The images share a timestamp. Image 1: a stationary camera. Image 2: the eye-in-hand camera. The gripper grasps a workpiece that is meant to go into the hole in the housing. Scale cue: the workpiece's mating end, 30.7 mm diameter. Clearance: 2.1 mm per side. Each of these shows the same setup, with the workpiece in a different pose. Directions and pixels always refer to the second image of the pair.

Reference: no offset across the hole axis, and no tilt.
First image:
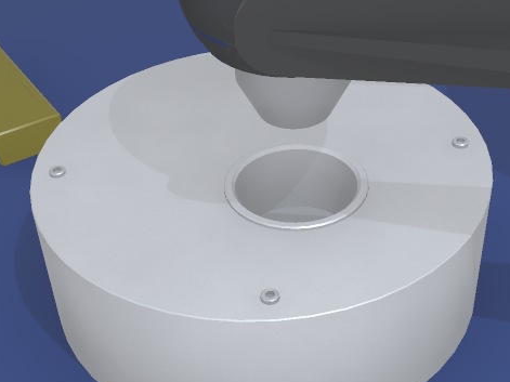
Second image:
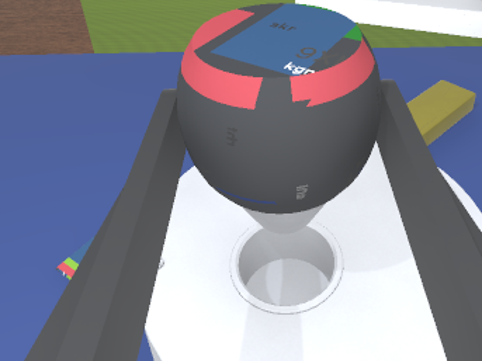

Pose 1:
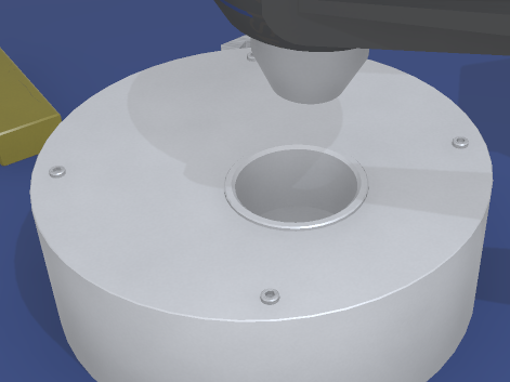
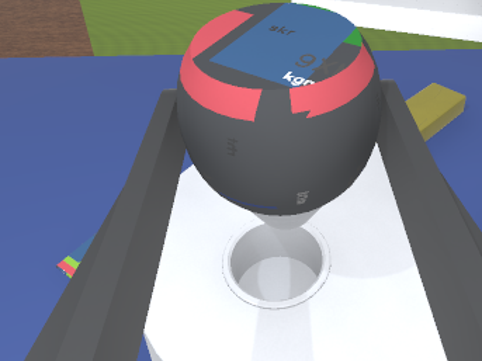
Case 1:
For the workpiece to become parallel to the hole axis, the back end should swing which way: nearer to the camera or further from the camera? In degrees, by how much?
4 degrees further
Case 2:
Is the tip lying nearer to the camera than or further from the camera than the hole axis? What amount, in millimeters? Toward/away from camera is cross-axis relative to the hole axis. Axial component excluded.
3.0 mm nearer
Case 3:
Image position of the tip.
(285, 205)
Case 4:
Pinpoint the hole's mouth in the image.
(276, 256)
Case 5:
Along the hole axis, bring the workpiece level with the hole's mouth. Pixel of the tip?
(288, 262)
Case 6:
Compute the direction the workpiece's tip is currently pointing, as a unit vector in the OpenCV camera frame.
[0.04, 0.83, 0.55]

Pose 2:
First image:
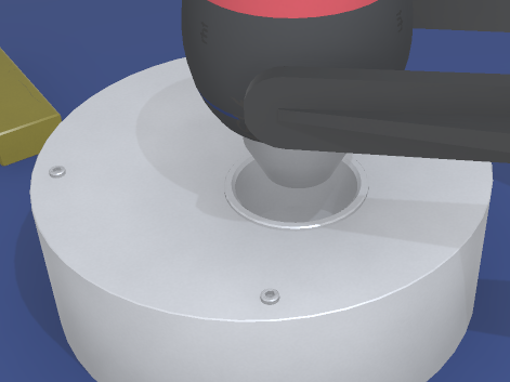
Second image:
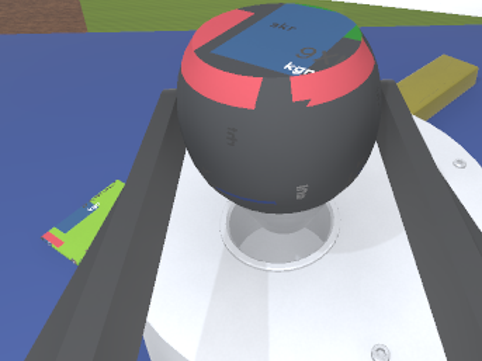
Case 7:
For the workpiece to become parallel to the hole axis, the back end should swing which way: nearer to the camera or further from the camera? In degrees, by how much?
0 degrees
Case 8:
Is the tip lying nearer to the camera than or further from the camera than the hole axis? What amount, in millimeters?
0.8 mm nearer
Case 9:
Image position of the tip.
(284, 210)
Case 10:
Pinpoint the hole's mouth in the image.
(280, 216)
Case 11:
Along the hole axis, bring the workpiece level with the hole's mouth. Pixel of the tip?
(284, 218)
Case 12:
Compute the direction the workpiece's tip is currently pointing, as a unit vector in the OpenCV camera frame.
[0.03, 0.87, 0.49]

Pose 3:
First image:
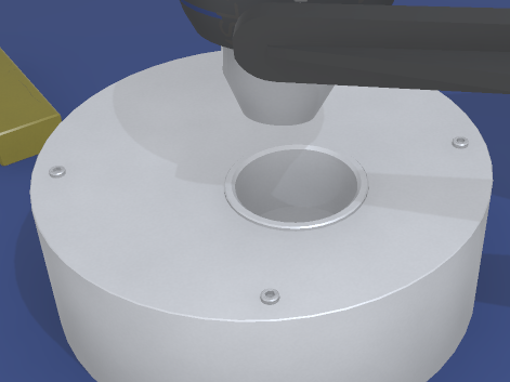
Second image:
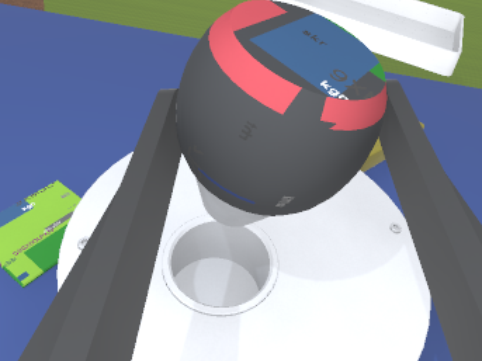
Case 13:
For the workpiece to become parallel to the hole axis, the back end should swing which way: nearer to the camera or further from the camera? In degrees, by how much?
2 degrees further
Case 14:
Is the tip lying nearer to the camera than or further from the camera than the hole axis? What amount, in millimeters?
4.2 mm further
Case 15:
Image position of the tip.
(230, 201)
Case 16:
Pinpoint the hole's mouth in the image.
(221, 258)
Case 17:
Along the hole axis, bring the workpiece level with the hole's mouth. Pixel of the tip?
(222, 248)
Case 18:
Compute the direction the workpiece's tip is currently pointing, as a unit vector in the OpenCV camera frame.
[-0.38, 0.78, 0.49]

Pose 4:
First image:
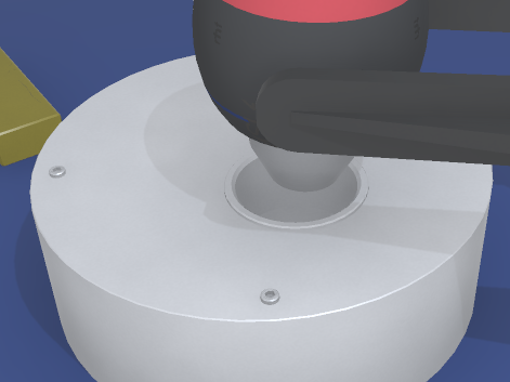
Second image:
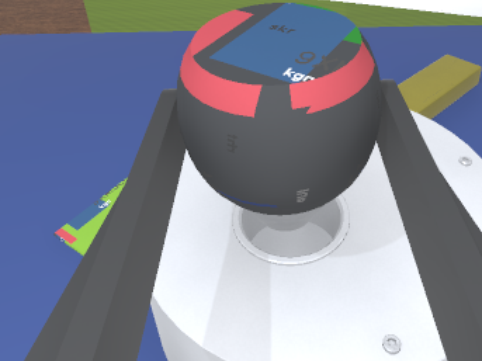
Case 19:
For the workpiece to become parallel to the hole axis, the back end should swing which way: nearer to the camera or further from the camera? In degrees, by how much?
2 degrees further
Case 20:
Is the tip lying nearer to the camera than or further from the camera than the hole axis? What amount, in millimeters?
2.6 mm nearer
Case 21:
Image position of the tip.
(285, 207)
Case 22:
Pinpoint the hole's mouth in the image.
(291, 212)
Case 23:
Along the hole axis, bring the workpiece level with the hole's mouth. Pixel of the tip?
(286, 218)
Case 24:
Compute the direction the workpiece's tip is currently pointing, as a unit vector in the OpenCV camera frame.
[0.04, 0.85, 0.53]
